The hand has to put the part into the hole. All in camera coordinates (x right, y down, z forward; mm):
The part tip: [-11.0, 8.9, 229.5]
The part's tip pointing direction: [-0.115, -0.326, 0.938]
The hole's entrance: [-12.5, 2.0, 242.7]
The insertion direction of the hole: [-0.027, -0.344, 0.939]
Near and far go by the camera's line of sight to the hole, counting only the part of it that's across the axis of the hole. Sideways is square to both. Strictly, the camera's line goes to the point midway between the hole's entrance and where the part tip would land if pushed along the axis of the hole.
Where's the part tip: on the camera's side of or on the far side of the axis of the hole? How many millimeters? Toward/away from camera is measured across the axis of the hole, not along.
Far side, 1.9 mm
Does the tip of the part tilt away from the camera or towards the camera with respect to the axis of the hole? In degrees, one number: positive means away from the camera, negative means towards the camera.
1.3
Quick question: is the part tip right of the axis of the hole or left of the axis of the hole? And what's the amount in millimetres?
Right, 1.2 mm
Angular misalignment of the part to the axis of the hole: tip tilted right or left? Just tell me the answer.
Left
